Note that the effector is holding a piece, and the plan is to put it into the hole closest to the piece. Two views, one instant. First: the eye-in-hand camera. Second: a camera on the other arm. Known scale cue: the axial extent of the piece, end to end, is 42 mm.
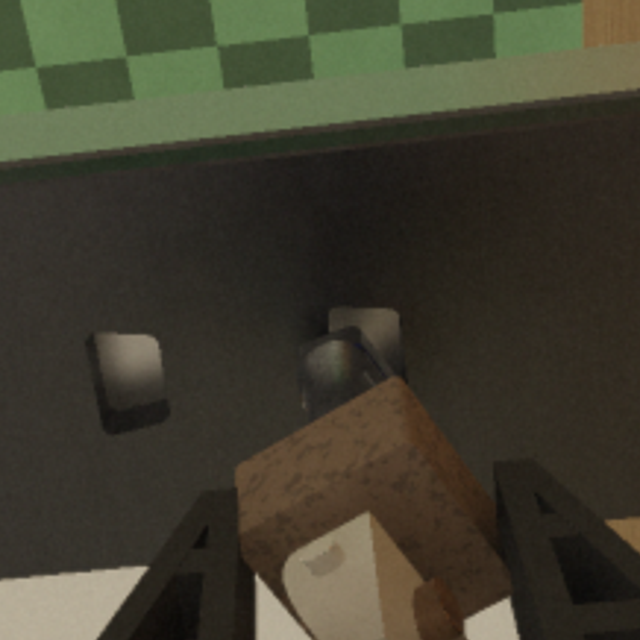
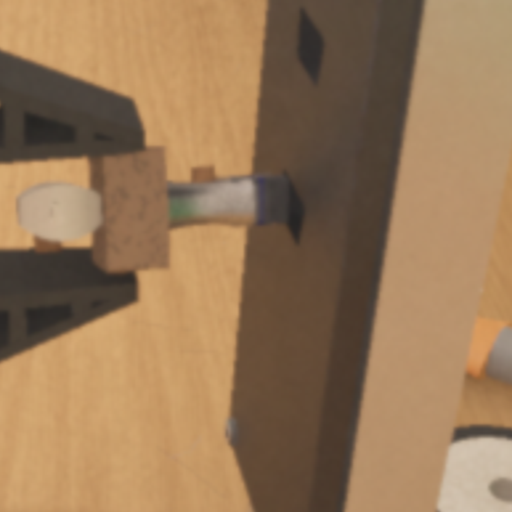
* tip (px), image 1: (354, 372)
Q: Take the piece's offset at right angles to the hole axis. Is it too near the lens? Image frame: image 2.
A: Yes
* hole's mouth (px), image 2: (291, 208)
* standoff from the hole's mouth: 0.2 cm
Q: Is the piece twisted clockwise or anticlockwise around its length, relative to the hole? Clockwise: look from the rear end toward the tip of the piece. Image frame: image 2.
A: anticlockwise
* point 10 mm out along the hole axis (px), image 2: (231, 212)
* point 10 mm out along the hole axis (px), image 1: (376, 409)
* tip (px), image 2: (278, 198)
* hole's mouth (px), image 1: (368, 357)
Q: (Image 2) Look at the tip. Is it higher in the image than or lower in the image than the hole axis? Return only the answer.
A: higher
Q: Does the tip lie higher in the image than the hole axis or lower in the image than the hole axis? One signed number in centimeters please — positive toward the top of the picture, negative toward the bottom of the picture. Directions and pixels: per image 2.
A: 0.2
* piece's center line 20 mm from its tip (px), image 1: (368, 491)
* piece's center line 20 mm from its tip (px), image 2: (157, 204)
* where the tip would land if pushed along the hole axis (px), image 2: (292, 197)
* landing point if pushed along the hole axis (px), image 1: (352, 361)
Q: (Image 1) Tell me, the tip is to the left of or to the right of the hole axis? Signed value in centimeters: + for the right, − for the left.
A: -0.2
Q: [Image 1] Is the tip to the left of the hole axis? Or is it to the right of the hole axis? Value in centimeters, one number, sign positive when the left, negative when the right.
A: 0.2
